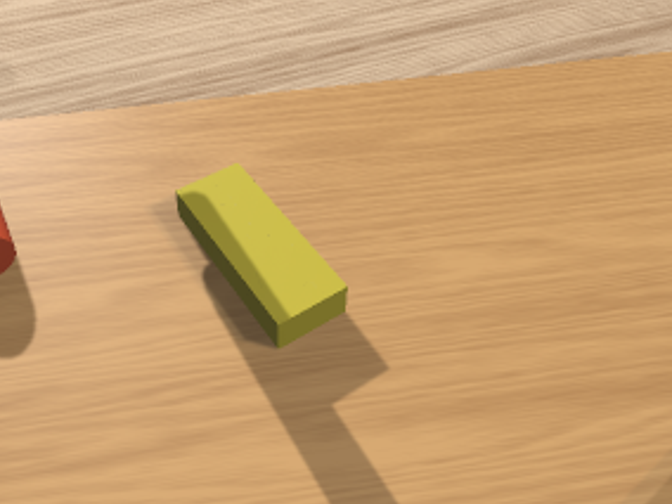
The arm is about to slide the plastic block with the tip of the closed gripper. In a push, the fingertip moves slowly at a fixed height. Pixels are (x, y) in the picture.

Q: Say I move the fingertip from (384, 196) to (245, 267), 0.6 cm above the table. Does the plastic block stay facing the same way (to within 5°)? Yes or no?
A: No
